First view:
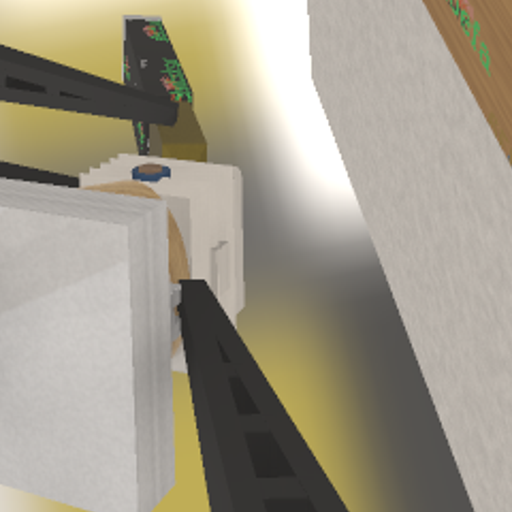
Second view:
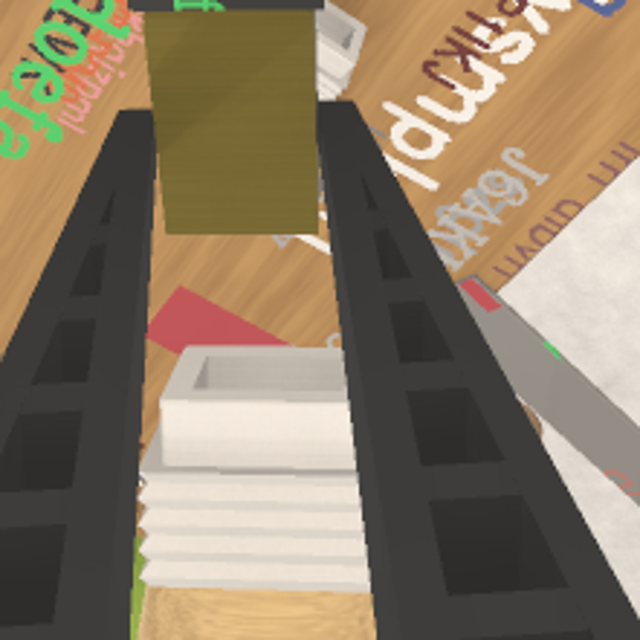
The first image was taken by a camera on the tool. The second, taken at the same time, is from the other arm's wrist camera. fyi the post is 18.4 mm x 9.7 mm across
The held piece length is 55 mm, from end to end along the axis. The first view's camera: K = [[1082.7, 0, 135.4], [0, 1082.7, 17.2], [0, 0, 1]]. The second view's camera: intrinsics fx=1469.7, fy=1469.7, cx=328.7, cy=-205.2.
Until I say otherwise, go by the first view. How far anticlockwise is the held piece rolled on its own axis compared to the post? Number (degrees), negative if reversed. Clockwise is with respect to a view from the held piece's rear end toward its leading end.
3.9

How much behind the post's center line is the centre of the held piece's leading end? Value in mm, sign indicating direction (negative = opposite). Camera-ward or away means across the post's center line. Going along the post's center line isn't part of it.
-3

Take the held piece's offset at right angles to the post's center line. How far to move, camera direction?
3 mm away from the camera.

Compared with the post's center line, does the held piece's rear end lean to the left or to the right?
left

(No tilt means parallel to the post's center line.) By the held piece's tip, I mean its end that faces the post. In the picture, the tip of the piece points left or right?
right

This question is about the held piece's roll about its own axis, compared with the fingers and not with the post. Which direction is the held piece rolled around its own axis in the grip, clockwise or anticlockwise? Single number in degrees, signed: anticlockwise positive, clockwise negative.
3.6

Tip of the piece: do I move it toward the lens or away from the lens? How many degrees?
Toward the lens, 12.0°

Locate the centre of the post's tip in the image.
(184, 187)

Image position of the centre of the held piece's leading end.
(197, 232)

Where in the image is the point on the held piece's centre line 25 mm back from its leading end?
(132, 280)

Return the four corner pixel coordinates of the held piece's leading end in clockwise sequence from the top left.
(150, 155), (242, 166), (244, 311), (154, 294)

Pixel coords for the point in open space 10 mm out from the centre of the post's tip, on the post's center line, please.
(189, 205)

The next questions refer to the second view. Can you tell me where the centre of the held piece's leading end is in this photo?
(272, 372)

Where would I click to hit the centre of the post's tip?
(245, 213)

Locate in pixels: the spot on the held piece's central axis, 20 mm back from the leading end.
(275, 520)

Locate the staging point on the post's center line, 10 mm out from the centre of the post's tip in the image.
(248, 266)

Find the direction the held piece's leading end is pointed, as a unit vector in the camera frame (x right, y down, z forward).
[-0.02, -1.00, -0.01]

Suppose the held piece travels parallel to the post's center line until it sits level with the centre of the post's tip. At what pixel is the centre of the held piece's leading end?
(264, 219)

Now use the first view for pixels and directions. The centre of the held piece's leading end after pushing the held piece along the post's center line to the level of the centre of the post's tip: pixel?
(180, 177)
